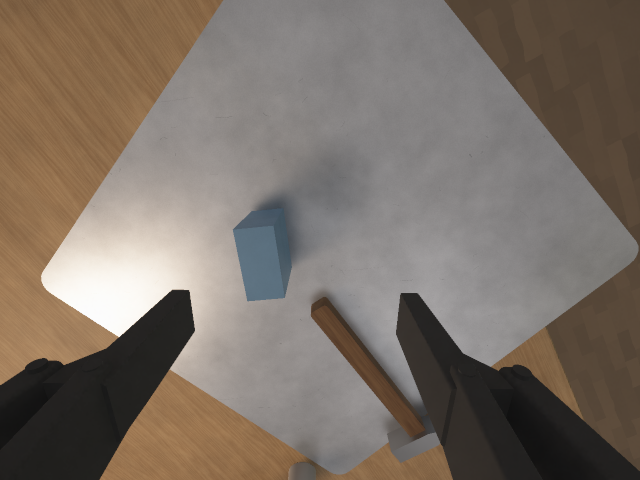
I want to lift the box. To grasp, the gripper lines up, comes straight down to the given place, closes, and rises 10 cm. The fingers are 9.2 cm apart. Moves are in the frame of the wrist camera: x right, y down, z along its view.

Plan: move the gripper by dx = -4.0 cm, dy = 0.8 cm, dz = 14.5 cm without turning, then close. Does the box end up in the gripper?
Yes
